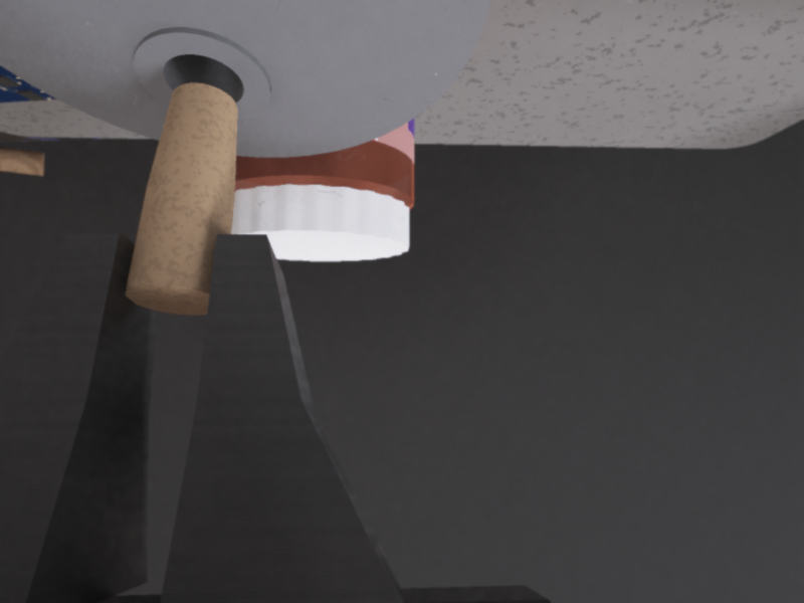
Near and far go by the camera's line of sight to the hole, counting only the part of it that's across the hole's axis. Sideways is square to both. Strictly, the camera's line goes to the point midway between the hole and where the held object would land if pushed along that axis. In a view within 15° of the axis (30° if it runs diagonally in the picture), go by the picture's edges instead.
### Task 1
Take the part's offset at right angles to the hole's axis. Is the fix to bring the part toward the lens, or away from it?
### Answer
Away from the lens, 3.2 mm.

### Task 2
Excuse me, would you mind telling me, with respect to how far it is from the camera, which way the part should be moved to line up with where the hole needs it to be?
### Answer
Farther from the camera

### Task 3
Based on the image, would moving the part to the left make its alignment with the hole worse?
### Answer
No

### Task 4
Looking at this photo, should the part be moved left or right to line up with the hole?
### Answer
It should be moved left.
